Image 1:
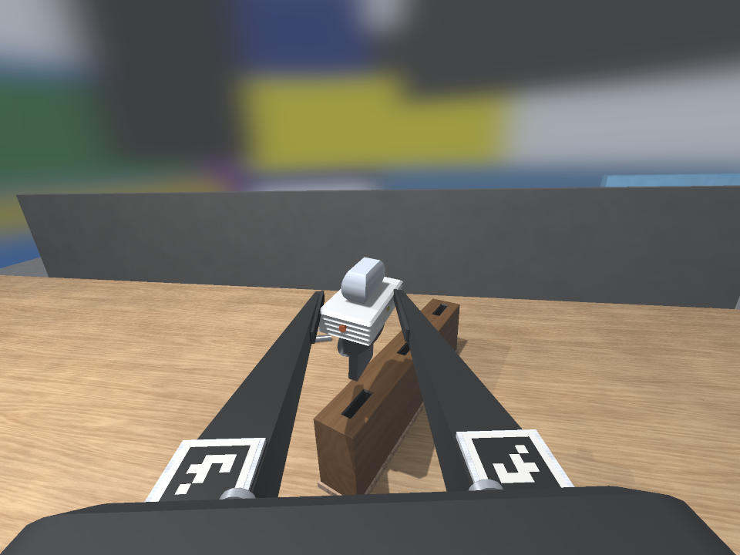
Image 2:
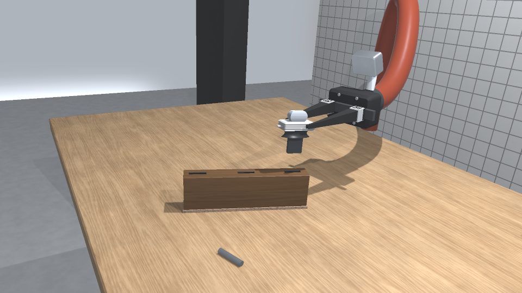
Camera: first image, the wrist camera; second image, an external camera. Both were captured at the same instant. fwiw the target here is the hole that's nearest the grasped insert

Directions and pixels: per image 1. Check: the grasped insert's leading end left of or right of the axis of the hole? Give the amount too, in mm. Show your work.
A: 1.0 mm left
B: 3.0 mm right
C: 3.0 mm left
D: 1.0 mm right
Tip at (361, 367), hole at (357, 403)
Gap along the axis ≈ 27.7 mm
Pushed straight in, it lands at (363, 406)
Its miss has a component of 5.1 px right
Scale that way ≈ 1.69 px/mm
Offset = 5.1 / 1.69 = 3.0 mm
Final answer: B

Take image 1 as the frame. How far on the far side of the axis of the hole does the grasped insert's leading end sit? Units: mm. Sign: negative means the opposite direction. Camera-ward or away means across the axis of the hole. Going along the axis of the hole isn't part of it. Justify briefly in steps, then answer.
Image 1: tip at (361, 367), hole at (357, 403)
Image 2: tip at (293, 152), hole at (292, 171)
Let g be the gap along the axis, d the offset away from image 1's camera, and s the offset to the right in image 1
s ≈ 3.0 mm
In image 1 it looks 18.2 mm out along the axis: 0.74 g + 0.67 d - 0.01 s = 18.2
In image 2 it looks 27.2 mm out along the axis: 0.91 g - 0.32 d + 0.25 s = 27.2
Solving: g = 27.8 mm, d = -3.5 mm
Final answer: -3.5

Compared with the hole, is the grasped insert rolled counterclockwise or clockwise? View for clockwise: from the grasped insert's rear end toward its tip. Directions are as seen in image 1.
counterclockwise

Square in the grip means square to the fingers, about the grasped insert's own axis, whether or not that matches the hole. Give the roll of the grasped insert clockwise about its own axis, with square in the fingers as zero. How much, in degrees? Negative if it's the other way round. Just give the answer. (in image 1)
24

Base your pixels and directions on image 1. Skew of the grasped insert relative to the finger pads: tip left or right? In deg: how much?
2 degrees left

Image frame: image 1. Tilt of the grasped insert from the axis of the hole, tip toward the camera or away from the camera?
away

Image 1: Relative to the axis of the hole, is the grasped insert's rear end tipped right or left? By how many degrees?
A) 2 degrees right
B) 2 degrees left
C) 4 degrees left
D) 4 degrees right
D

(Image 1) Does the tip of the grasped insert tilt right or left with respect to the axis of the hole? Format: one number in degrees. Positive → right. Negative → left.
-4
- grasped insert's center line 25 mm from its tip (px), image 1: (362, 330)
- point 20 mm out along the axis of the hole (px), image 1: (356, 375)
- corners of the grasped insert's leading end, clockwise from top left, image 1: (364, 355), (372, 357), (357, 381), (349, 378)
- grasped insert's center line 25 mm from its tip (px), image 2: (295, 136)
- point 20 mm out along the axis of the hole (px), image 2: (293, 158)
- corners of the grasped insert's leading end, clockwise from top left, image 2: (286, 152), (299, 152), (301, 153), (287, 153)
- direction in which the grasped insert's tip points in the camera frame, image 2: [-0.07, 0.96, 0.27]
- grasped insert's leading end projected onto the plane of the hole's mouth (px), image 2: (292, 170)
